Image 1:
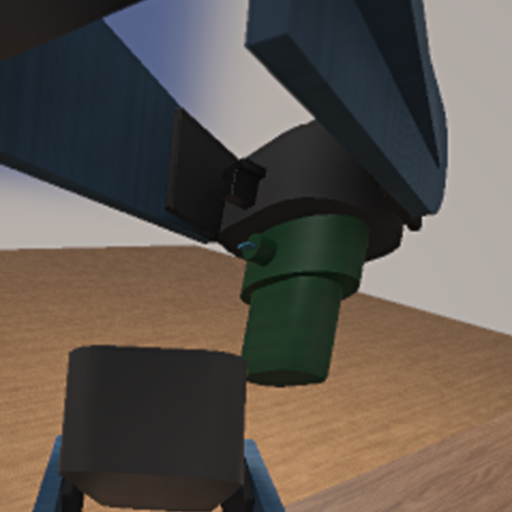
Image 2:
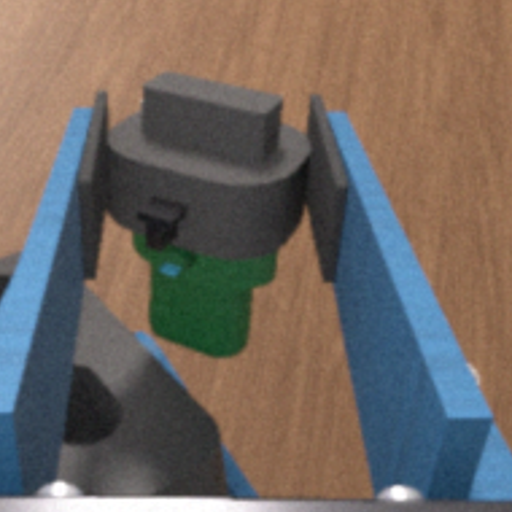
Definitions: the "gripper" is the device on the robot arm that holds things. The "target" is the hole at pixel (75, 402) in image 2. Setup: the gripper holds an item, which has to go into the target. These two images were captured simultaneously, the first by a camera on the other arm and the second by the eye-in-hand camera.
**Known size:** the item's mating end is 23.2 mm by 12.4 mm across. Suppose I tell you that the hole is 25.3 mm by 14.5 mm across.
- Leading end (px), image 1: (279, 379)
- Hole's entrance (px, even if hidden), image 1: (145, 389)
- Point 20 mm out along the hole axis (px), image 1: (150, 304)
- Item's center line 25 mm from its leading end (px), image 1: (299, 269)
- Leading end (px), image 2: (197, 332)
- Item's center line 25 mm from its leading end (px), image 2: (203, 234)
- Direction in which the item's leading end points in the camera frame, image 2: [-0.05, 0.92, 0.38]
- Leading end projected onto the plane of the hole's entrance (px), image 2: (199, 345)
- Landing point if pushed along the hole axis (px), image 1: (279, 394)
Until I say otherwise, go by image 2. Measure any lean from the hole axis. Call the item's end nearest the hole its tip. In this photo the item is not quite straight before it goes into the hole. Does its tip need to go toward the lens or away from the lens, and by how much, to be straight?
Toward the lens, 2°
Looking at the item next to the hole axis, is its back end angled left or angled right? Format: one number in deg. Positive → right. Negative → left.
9
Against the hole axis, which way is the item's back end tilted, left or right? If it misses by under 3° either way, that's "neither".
Right
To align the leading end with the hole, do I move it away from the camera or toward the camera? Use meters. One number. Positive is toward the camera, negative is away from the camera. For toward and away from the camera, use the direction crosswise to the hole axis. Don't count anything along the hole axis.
0.010
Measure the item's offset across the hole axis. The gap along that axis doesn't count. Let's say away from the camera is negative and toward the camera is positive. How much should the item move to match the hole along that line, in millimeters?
+10 mm
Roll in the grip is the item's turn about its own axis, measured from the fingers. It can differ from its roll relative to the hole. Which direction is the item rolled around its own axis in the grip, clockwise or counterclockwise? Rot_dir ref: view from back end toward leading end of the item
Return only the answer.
Clockwise
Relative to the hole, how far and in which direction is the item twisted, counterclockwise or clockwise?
It's twisted 31° counterclockwise.
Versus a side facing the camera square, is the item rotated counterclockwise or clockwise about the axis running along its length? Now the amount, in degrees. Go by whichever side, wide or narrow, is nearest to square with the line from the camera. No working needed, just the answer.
Clockwise, 24°
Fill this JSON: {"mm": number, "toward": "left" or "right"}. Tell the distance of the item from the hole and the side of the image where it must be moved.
{"mm": 28, "toward": "left"}
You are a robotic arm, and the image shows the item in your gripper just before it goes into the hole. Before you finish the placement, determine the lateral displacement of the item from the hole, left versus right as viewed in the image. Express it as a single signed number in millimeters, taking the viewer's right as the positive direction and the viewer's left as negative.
+28 mm
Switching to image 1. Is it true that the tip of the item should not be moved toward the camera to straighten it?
No
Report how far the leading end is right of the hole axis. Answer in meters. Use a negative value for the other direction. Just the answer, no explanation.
0.029
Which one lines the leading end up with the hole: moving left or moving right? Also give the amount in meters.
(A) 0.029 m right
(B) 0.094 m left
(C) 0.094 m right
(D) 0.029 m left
D
